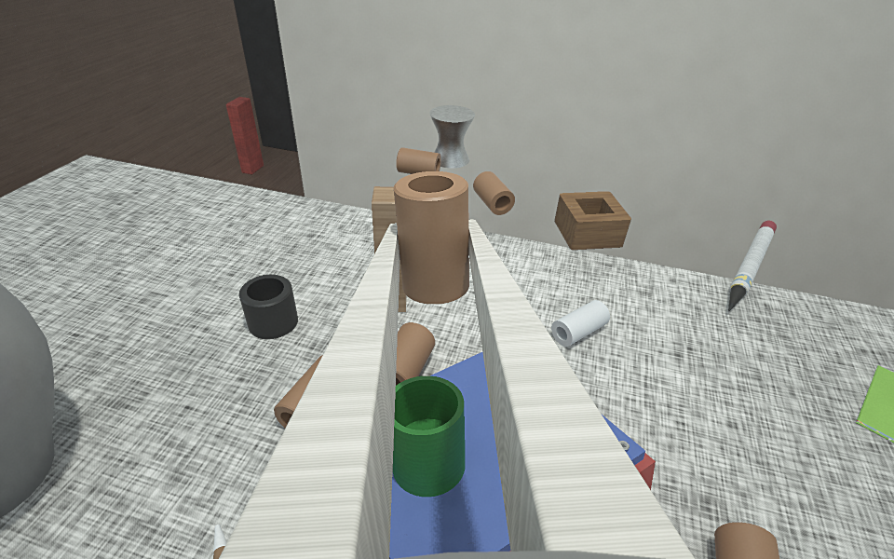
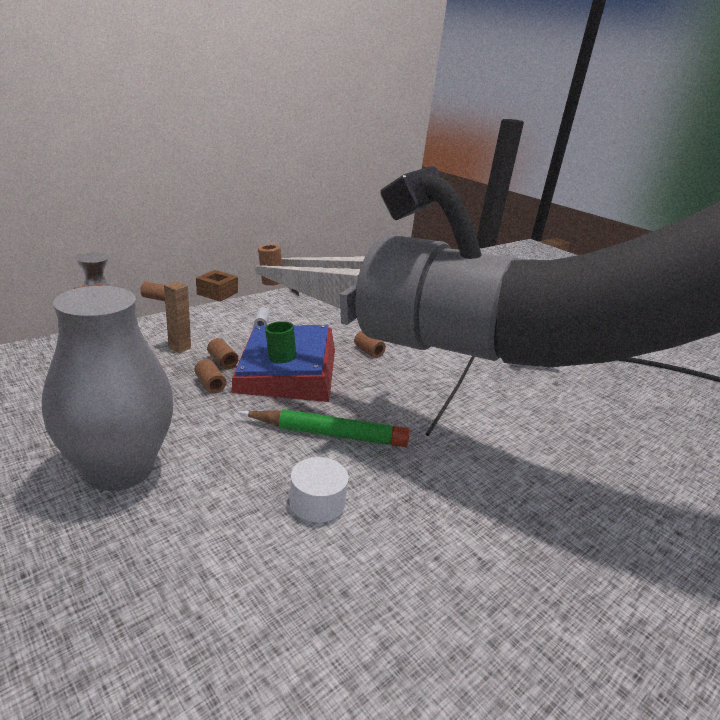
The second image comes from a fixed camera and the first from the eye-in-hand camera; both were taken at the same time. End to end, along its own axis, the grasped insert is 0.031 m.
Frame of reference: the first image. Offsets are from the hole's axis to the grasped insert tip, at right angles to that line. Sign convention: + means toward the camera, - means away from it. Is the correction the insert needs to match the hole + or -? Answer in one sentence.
The correction is +.
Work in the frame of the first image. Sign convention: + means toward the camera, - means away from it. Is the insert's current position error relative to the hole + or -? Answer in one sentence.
The error is -.
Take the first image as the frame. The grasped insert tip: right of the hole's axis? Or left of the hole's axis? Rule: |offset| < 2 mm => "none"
right
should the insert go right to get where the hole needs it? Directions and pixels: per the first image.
no
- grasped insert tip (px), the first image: [436, 285]
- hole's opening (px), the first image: [424, 403]
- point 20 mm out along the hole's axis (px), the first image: [420, 355]
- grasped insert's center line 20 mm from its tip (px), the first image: [432, 222]
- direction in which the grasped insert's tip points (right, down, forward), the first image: [0.03, 0.84, 0.54]
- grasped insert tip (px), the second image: [273, 281]
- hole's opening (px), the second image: [279, 327]
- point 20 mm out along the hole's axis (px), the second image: [277, 306]
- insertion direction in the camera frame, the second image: [0.03, 0.87, 0.48]
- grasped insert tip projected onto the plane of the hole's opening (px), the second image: [277, 323]
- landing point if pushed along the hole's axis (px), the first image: [441, 388]
